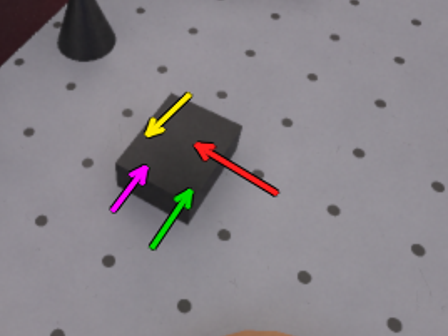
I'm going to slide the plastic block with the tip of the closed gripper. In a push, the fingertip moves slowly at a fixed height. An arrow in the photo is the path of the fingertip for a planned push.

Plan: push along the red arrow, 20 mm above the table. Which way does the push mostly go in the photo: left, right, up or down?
left

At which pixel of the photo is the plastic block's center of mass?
[179, 156]

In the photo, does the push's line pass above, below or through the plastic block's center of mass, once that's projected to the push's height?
Above it

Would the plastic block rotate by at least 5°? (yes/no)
yes
